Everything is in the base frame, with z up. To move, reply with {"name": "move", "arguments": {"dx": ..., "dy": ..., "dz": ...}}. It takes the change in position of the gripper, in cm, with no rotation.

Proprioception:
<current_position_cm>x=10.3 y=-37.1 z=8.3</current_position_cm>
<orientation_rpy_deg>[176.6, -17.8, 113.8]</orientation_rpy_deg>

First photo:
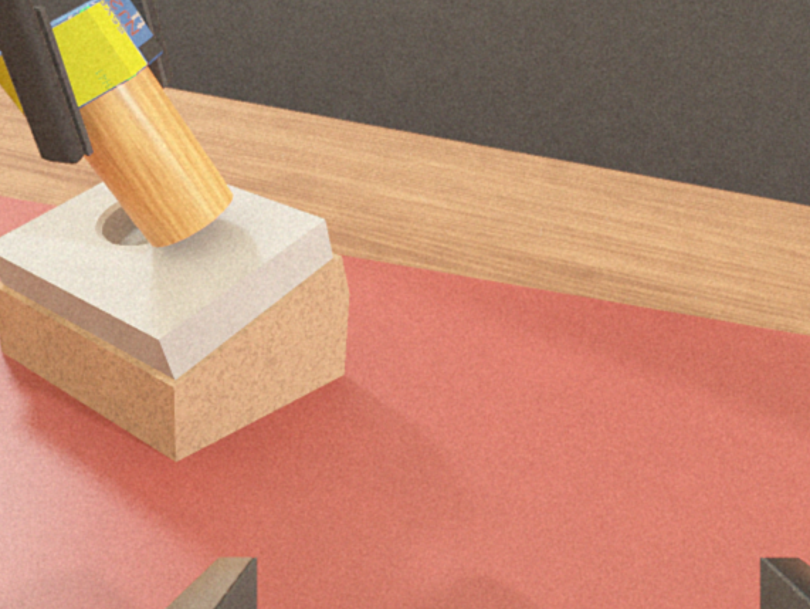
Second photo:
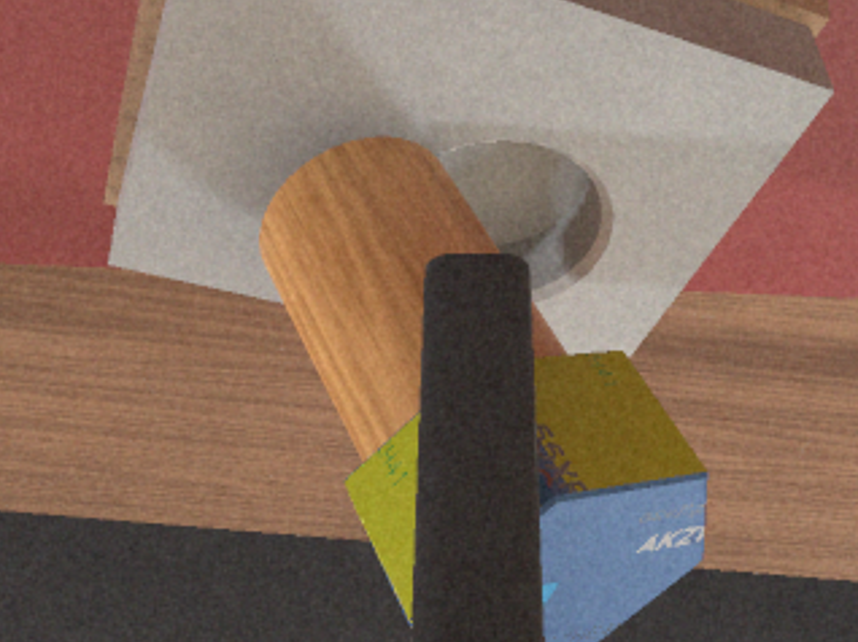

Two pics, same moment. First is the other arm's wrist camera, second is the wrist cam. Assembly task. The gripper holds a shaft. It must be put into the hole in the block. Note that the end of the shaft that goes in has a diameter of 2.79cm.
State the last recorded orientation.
[176.6, -17.8, 113.8]
